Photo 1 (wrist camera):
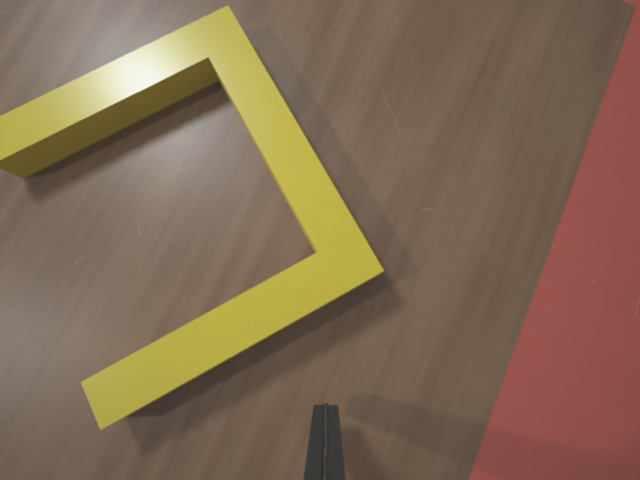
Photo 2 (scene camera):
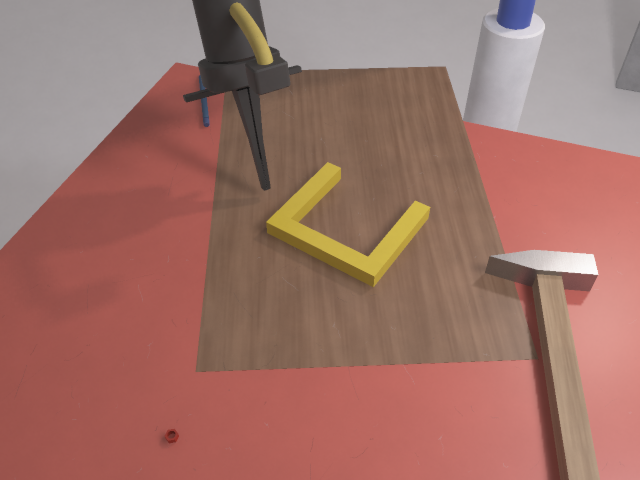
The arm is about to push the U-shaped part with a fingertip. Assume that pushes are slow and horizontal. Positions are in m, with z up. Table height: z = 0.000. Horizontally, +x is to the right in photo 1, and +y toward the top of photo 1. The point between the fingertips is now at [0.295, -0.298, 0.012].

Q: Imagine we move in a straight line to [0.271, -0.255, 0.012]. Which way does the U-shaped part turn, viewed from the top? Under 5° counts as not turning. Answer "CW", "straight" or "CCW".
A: straight
